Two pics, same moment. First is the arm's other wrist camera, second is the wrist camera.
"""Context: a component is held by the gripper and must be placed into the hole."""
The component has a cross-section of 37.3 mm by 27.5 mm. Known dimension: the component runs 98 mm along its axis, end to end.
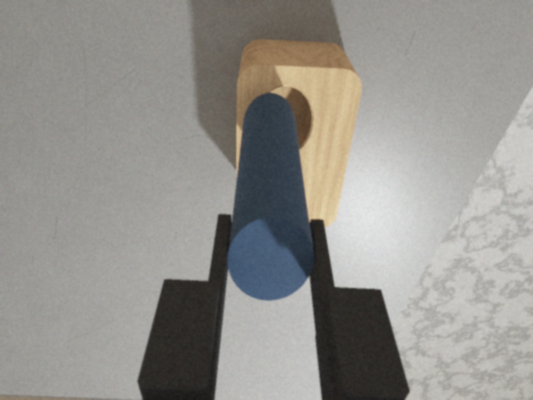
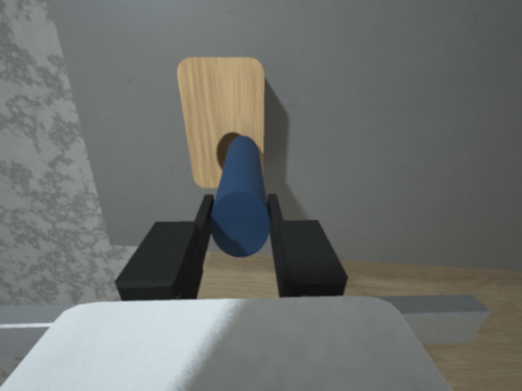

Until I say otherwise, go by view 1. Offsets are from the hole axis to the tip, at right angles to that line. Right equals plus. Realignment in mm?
8.1 mm
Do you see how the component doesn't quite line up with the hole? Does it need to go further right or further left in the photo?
It needs to go further right.
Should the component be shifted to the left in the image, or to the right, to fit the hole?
It should be shifted to the right.
